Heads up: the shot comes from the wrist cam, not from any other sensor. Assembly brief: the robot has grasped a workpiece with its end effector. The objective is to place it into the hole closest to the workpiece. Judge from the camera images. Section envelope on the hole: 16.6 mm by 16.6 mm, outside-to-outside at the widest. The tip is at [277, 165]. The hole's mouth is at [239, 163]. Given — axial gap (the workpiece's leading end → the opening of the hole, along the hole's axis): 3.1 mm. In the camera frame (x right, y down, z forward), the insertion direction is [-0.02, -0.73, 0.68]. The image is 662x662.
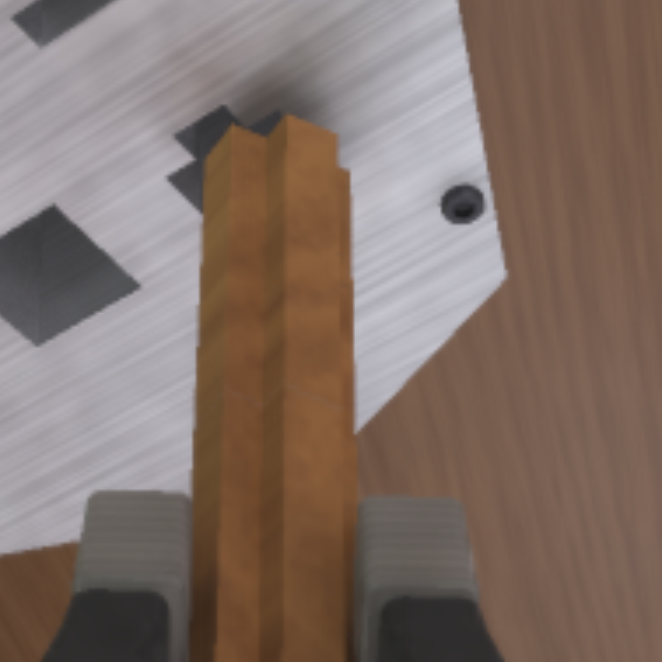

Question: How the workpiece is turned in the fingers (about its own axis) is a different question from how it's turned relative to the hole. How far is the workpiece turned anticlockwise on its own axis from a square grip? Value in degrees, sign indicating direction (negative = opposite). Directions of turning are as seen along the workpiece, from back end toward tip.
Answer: -28

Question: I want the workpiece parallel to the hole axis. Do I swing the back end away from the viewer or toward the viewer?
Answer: Toward

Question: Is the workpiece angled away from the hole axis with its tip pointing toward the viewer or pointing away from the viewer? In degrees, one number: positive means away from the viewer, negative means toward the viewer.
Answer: -7

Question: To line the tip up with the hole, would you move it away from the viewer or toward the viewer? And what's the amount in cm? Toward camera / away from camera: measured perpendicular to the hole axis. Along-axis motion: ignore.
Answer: 0.2 cm away

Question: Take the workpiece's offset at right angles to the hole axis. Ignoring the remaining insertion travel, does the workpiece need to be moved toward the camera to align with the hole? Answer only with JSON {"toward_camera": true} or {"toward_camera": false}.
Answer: {"toward_camera": false}

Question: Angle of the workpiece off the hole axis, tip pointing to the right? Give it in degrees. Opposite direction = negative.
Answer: 4

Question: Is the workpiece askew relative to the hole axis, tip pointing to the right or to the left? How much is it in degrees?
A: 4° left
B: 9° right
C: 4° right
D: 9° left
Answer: C

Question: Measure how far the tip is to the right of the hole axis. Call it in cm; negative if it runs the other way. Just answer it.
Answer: 0.5

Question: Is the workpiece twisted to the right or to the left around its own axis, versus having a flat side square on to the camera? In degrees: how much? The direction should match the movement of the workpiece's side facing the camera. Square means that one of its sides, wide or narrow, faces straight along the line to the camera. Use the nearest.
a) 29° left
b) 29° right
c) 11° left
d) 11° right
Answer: b

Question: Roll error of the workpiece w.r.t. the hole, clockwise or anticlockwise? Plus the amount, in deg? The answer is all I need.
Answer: 26° anticlockwise

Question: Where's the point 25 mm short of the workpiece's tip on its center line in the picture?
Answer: [276, 333]

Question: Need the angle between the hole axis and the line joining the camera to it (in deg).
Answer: 39

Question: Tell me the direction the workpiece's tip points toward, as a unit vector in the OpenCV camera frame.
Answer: [0.04, -0.81, 0.58]

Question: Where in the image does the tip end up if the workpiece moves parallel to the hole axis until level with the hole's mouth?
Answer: [276, 148]

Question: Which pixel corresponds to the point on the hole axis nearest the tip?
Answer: [240, 180]
